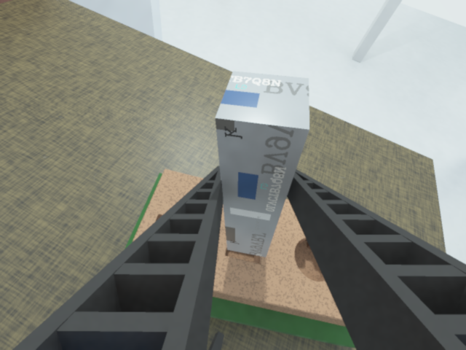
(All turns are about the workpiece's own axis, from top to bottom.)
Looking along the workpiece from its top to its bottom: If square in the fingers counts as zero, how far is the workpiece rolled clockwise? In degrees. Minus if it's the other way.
11
